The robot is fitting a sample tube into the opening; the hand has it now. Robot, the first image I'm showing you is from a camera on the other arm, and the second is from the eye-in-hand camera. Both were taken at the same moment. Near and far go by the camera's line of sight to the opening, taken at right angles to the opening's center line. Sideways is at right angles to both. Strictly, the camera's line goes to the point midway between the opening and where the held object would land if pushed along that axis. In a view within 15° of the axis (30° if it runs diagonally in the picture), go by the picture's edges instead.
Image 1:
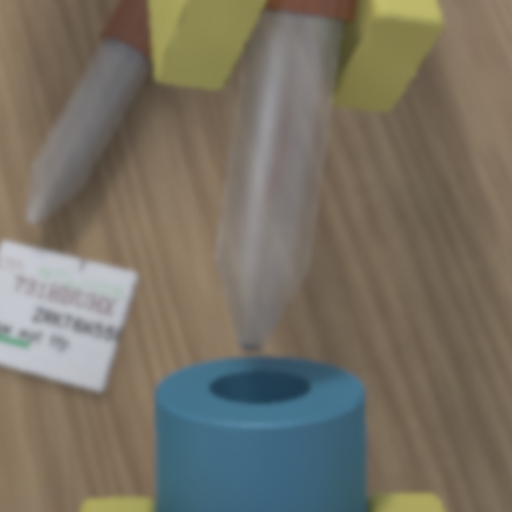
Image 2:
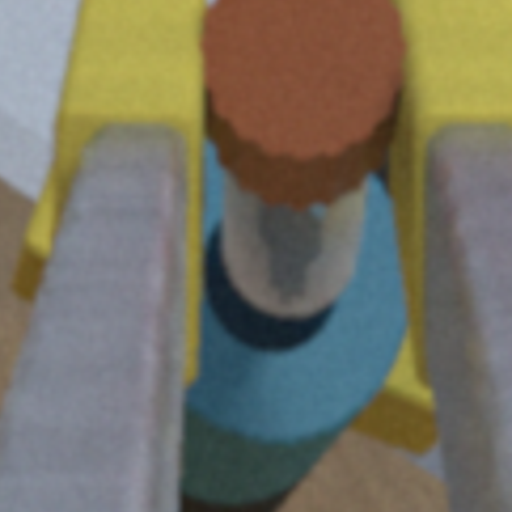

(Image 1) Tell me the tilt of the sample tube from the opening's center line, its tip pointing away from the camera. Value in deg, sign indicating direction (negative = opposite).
-2
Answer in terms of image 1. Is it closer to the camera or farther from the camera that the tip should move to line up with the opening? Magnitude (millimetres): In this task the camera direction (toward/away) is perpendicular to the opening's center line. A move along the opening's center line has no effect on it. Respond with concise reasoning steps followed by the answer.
Image 1: tip at x=250, y=347, opening at x=259, y=386
Image 2: tip at x=288, y=275, opening at x=271, y=271
Let g be the gap along the axis, d the offset away from image 1's camera, and s the offset to the right in image 1
s ≈ -1.2 mm
In image 1 it looks 4.6 mm out along the axis: 0.95 g + 0.31 d = 4.6
In image 2 it looks 0.6 mm out along the axis: 0.3 g - 0.92 d - 0.25 s = 0.6
Solving: g = 4.5 mm, d = 1.1 mm
Answer: 1.1 mm closer
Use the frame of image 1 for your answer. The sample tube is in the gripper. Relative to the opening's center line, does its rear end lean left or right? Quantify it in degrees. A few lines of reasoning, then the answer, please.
Tip at x=250, y=347
30 mm back along its center line: x=283, y=107
If it were straight, that would be at x=246, y=105
The difference has a component of 37.0 px right
At about 7.99 px/mm, that's 37.0 / 7.99 = 4.6 mm
Its rear end leans asin(4.6 / 30) = 9° that way, so its tip points left
Answer: 9° right
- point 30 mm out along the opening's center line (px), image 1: x=256, y=143
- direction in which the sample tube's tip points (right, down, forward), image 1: [-0.14, 0.99, -0.04]
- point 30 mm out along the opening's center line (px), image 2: x=336, y=161
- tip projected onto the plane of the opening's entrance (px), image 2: x=279, y=290
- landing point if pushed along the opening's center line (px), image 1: x=250, y=383
